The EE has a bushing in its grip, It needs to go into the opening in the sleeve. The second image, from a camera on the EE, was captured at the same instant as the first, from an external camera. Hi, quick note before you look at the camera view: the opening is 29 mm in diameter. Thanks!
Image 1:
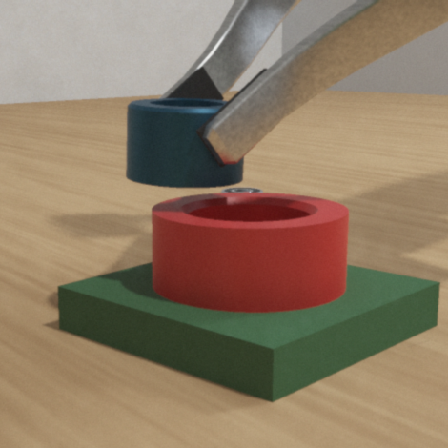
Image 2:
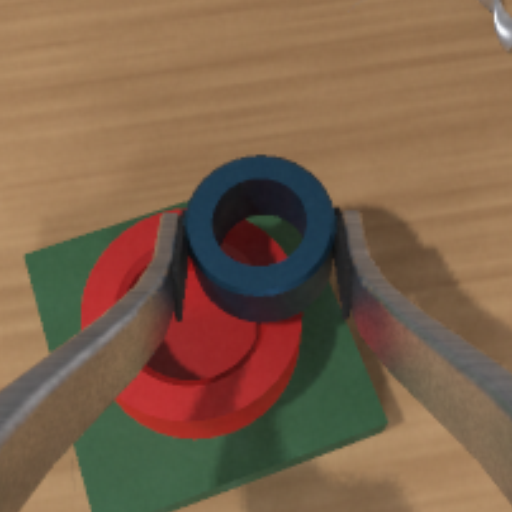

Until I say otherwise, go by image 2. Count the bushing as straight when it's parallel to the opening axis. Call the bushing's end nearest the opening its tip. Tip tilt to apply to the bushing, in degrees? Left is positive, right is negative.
+2°
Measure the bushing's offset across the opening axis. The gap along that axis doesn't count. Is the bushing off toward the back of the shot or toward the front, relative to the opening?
Toward the back
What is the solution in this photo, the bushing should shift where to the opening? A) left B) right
A
